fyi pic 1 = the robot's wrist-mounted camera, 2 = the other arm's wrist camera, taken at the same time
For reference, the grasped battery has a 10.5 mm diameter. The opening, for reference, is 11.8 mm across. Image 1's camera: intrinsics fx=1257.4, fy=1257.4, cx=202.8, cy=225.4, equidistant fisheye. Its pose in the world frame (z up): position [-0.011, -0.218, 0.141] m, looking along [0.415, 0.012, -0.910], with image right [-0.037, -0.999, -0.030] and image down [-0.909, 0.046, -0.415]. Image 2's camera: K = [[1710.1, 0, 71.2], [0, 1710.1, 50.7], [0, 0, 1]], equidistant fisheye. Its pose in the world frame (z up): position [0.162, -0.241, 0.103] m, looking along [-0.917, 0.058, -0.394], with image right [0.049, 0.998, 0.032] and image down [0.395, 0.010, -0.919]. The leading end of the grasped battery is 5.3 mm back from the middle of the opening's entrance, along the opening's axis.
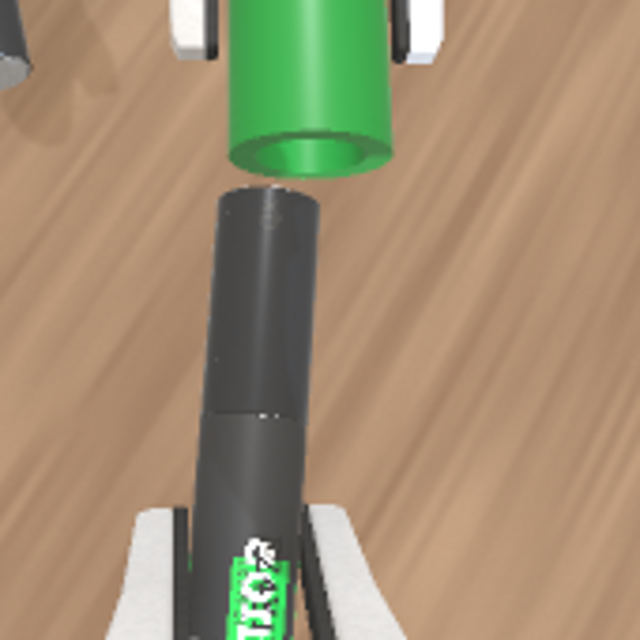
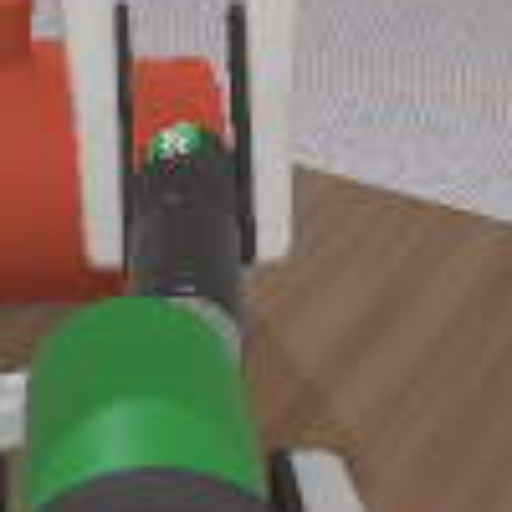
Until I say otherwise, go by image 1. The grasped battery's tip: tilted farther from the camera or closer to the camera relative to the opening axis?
farther
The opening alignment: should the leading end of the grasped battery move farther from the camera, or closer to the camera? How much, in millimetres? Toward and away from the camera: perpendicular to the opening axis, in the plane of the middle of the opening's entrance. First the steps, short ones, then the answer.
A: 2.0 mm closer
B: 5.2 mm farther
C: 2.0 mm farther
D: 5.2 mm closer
Image 1: tip at [269, 201], opening at [310, 156]
Image 2: tip at [184, 349], opening at [132, 396]
Let g be the gap along the axis, d the offset away from image 1's camera, and s the offset to the right in image 1
s ≈ -4.3 mm
In image 1 it looks 4.5 mm out along the axis: 0.95 g + 0.3 d + 0.01 s = 4.5
In image 2 it looks 3.4 mm out along the axis: 0.42 g - 0.9 d + 0.15 s = 3.4
Solving: g = 5.4 mm, d = -2.0 mm
Answer: C
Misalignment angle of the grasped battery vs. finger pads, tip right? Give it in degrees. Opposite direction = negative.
6
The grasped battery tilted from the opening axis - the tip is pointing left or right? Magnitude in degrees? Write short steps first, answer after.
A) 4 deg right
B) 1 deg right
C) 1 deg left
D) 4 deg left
Tip at [269, 201]
30 mm back along its center line: [248, 498]
If it were straight, that would be at [270, 499]
The difference has a component of 21.5 px left
At about 10.36 px/mm, that's 21.5 / 10.36 = 2.1 mm
Its tail end leans asin(2.1 / 30) = 4° that way, so its tip points right
Answer: A
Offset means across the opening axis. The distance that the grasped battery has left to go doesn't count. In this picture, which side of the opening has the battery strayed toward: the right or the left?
It has strayed toward the left.
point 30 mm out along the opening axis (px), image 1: [314, 446]
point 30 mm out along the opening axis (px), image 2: [119, 267]
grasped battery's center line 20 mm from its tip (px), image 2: [185, 256]
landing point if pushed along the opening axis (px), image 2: [188, 375]
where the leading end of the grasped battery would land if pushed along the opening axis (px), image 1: [268, 151]
